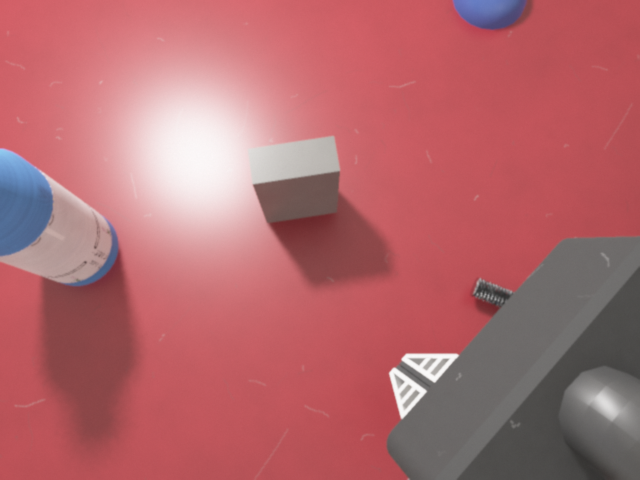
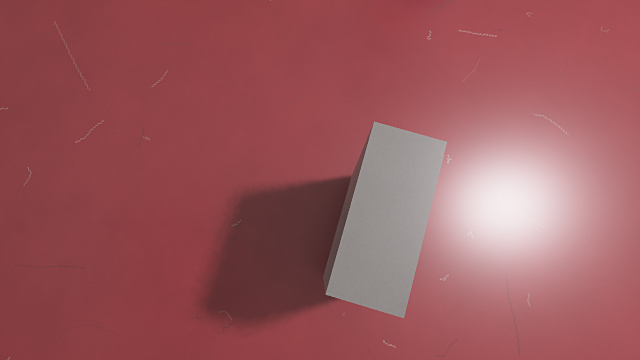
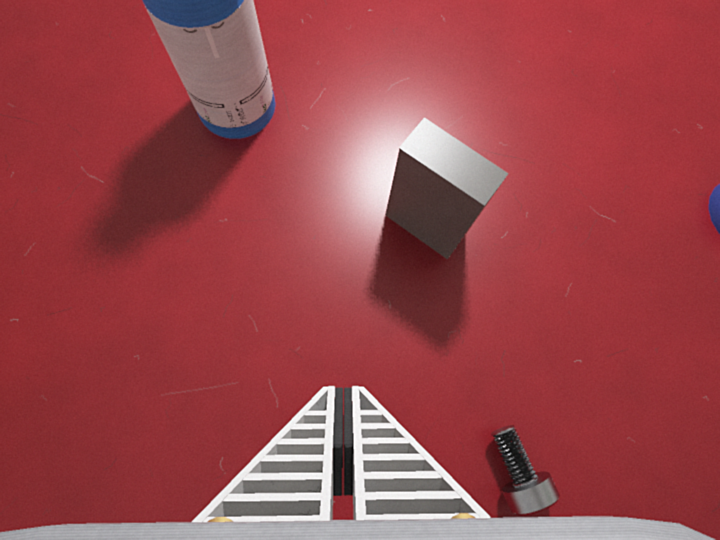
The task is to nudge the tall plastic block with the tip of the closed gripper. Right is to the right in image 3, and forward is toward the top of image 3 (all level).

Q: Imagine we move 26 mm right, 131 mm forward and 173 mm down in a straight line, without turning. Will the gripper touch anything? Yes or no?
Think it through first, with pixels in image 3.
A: Path of the gripper's tip: (343, 409) to (382, 214)
Height above the table: 189 mm to 16 mm
After 202 mm, the body of the gripper hits the tall plastic block at (483, 207).
Answer: Yes
